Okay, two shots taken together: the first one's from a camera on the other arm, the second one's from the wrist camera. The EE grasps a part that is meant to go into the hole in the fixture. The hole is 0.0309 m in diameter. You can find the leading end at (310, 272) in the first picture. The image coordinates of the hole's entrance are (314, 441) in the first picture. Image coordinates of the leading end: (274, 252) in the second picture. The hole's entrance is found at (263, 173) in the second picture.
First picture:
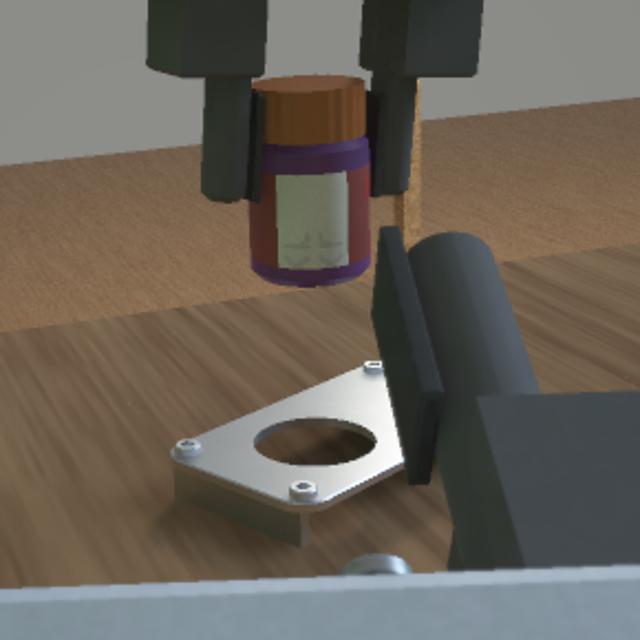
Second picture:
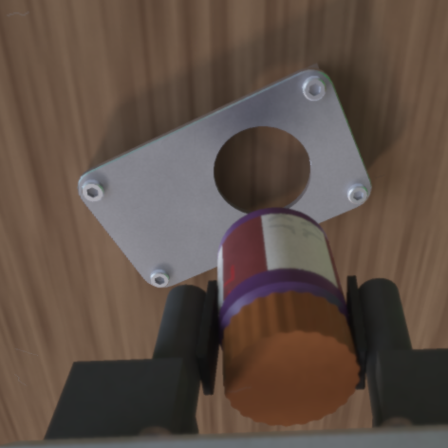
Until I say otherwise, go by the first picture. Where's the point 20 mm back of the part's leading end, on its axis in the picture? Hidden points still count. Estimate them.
(308, 191)
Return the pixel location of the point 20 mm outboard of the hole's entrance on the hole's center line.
(312, 365)
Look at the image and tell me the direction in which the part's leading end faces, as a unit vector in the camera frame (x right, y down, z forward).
[0.05, 0.96, 0.28]
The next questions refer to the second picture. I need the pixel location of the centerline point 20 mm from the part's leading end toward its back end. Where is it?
(280, 300)
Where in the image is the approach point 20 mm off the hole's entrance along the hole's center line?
(267, 205)
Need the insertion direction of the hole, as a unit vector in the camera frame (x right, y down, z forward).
[-0.13, -0.63, 0.77]
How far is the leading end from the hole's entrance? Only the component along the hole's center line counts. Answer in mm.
43.6 mm
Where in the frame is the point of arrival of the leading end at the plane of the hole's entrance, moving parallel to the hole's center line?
(262, 173)
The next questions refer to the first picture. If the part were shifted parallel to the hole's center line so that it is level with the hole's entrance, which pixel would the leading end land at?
(314, 440)
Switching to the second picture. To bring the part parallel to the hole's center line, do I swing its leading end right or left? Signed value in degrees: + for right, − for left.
0
